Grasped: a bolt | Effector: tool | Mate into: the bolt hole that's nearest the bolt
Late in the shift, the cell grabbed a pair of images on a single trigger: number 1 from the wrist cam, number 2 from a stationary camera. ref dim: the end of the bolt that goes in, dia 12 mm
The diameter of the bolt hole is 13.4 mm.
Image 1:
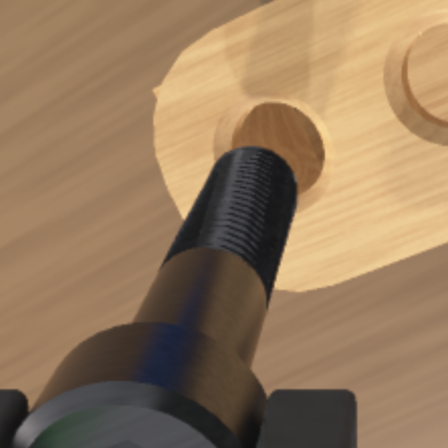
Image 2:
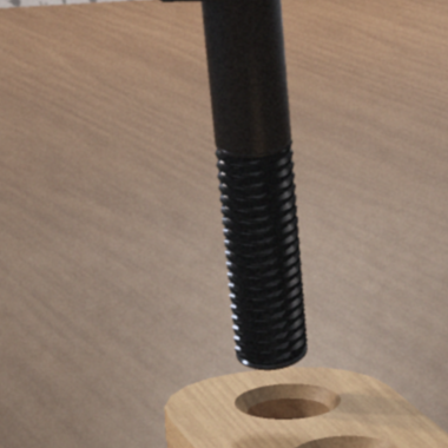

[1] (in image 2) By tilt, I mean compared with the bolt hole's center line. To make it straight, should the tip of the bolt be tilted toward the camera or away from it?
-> The tip should be tilted 12° toward the camera.

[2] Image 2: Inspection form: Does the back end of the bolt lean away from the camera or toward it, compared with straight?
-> The back end leans 12° toward the camera.

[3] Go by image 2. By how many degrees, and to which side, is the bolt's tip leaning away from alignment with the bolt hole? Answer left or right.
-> 3 degrees, right

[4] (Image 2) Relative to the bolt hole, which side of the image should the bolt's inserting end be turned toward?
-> Left
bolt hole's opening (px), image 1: (273, 154)
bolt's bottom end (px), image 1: (254, 188)
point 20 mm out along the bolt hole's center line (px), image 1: (219, 194)
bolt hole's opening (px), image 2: (287, 401)
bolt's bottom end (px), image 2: (271, 352)
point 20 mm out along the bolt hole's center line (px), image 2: (285, 283)
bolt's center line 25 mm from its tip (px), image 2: (259, 214)
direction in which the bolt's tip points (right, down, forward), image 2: [0.01, 0.88, 0.47]
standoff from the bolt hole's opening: 8 mm
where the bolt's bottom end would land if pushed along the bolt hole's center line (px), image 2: (272, 401)
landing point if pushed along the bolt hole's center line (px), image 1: (274, 172)

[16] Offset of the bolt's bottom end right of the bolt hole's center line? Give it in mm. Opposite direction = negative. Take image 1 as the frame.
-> 0
